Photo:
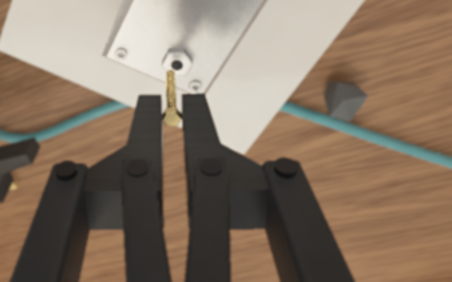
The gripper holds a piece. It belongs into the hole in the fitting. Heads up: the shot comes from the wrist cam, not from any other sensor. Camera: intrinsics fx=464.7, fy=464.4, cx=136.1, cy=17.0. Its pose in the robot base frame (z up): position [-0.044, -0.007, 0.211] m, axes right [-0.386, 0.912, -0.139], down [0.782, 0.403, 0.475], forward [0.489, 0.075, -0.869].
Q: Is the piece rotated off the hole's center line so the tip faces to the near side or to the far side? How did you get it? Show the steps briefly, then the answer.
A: Tip at (170, 73)
20 mm back along its center line: (171, 114)
If it were straight, that would be at (164, 115)
The difference has a component of 2.5 px to the near side
At about 2.86 px/mm, that's 2.5 / 2.86 = 0.9 mm
Its tail end leans asin(0.9 / 20) = 3° that way, so its tip points to the far side
=> far side
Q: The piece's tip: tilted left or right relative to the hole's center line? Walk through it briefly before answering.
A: Tip at (170, 73)
20 mm back along its center line: (171, 114)
If it were straight, that would be at (164, 115)
The difference has a component of 6.7 px right
At about 3.7 px/mm, that's 6.7 / 3.7 = 1.8 mm
Its tail end leans asin(1.8 / 20) = 5° that way, so its tip points left
=> left
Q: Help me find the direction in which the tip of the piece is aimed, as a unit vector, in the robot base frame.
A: [0.07, -0.07, -0.99]
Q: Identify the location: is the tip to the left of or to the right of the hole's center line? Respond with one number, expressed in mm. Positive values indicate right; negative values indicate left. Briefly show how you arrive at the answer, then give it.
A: Tip at (170, 73), hole at (177, 65)
Gap along the axis ≈ 5.2 mm
Pushed straight in, it lands at (171, 63)
Its miss has a component of 5.5 px left
Scale that way ≈ 3.15 px/mm
Offset = 5.5 / 3.15 = 1.7 mm
=> -1.7
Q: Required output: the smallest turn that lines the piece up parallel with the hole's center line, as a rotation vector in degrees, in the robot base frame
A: [4, 4, 0]
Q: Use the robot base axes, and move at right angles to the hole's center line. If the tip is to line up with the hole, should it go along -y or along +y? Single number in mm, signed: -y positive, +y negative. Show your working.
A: Move right ≈ 1.8 mm, along [-0.33, 0.94, 0.00]
Move to the far side ≈ 0.3 mm, along [0.94, 0.33, 0.00]
y: 1.8 × 0.94 + 0.3 × 0.33 = 1.8 mm
=> -1.8
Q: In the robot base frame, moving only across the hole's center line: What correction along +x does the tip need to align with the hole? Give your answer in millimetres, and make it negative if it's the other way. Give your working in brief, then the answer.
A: Move right ≈ 1.8 mm, along [-0.33, 0.94, 0.00]
Move to the far side ≈ 0.3 mm, along [0.94, 0.33, 0.00]
x: 1.8 × -0.33 + 0.3 × 0.94 = -0.3 mm
=> -0.3
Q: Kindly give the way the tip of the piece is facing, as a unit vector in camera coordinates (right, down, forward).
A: [0.05, -0.45, 0.89]
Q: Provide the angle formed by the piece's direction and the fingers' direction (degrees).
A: 0°
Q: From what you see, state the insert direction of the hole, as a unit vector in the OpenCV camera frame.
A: [0.14, -0.47, 0.87]
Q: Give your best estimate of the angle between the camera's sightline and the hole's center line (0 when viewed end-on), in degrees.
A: 34°
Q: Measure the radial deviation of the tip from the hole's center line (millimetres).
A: 1.8 mm
